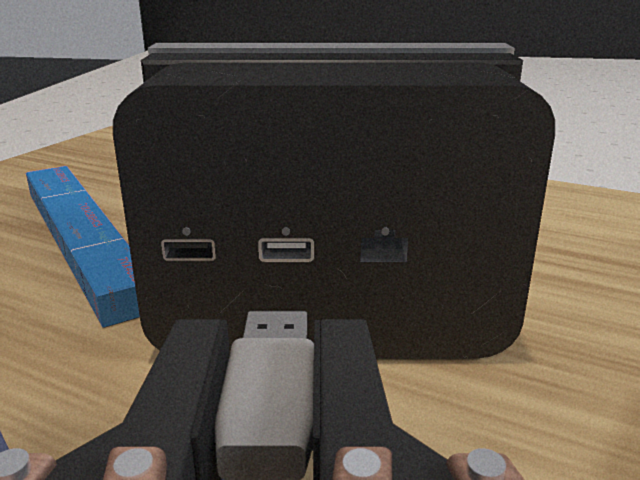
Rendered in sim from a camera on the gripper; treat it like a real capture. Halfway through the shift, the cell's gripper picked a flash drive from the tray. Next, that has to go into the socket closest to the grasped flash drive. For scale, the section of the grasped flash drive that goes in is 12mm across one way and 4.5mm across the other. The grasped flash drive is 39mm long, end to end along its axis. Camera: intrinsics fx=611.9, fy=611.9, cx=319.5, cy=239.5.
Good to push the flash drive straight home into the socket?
Yes. It's lined up and straight, so push it straight in.
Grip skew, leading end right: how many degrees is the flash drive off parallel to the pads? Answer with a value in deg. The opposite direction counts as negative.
0
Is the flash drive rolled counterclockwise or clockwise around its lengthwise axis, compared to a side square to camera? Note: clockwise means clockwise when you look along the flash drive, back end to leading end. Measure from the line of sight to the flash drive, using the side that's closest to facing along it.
counterclockwise
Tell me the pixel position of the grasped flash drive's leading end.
(277, 320)
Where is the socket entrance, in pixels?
(286, 250)
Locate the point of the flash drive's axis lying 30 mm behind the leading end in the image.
(266, 421)
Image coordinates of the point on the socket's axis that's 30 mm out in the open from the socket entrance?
(279, 313)
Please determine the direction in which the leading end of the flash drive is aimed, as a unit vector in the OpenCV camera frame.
[0.00, -0.43, 0.90]
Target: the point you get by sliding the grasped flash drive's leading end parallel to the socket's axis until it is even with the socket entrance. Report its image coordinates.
(285, 250)
